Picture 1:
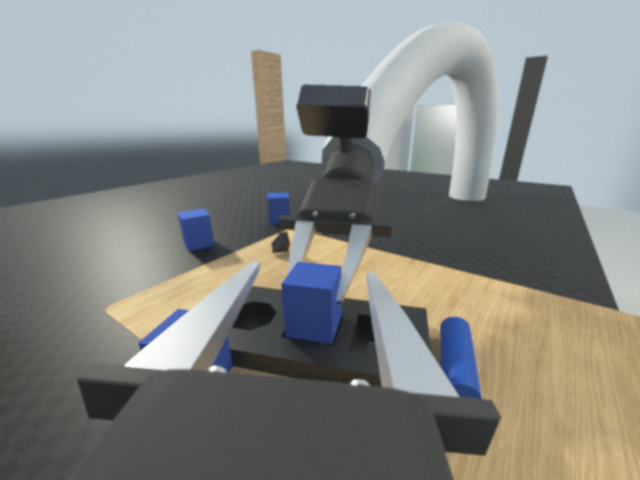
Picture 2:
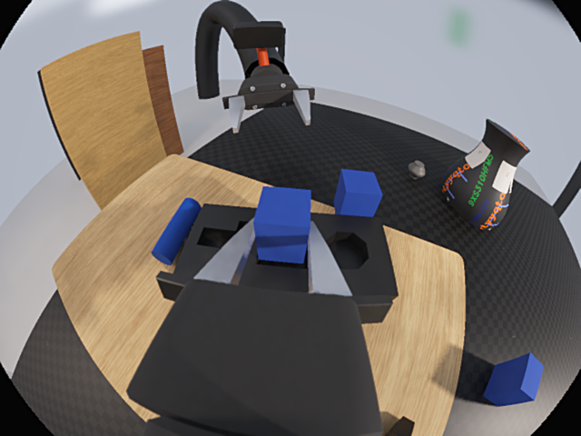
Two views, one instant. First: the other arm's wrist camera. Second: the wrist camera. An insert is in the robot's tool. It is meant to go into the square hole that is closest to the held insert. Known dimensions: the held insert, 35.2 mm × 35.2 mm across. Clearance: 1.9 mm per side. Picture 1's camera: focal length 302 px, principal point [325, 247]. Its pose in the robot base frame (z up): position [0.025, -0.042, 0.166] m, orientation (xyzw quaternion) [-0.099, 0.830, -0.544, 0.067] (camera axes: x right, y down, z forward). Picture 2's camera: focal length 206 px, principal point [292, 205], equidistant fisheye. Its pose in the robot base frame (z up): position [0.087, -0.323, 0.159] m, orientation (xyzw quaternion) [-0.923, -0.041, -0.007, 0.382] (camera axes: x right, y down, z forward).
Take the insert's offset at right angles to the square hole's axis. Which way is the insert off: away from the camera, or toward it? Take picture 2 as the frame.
away
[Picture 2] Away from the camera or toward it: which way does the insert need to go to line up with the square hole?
toward
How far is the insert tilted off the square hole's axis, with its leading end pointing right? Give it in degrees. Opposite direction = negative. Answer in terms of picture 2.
-0.6
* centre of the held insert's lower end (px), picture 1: [314, 325]
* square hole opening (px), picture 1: [314, 324]
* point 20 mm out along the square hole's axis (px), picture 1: [313, 302]
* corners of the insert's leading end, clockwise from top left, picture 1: [300, 309], [341, 314], [332, 343], [285, 336]
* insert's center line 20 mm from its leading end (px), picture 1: [314, 303]
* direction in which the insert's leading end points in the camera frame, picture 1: [0.02, 0.92, 0.40]
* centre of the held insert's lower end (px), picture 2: [282, 243]
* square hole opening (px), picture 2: [283, 245]
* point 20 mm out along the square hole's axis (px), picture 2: [284, 230]
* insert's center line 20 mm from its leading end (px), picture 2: [283, 228]
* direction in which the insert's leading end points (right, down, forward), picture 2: [-0.06, 0.71, 0.71]
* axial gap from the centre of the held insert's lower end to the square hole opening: 0.4 mm
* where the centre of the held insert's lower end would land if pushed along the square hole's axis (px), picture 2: [282, 243]
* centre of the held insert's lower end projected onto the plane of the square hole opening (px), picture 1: [314, 325]
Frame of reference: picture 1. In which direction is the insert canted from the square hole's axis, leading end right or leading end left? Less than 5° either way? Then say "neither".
neither
